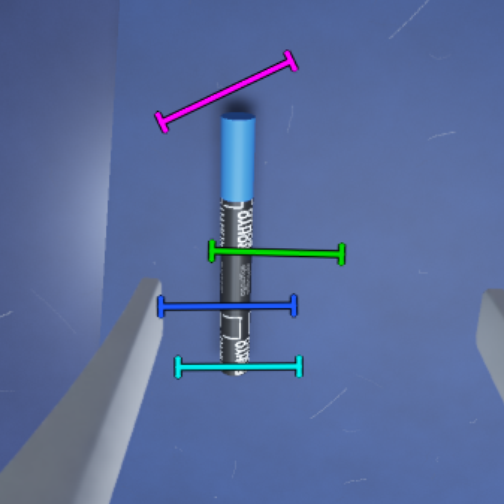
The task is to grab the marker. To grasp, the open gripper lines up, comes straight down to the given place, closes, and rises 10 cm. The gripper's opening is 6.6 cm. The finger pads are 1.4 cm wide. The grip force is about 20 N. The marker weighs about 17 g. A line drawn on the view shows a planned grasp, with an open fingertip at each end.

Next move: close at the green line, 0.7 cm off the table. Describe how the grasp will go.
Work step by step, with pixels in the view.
Open fingertips: [211, 250] and [341, 254]
Way in: clear.
The fingers overlap it by 0.9 cm from their tips.
Width at the pads: 1.5 cm
Once gripped, the pads press on it head-on.
Weight: about 17 g
Center of mass: [236, 250], 0.1 cm horizontally from the middle of where it's gripped
The pads can hold that.
Answer: It's held firmly, and lifts cleanly.
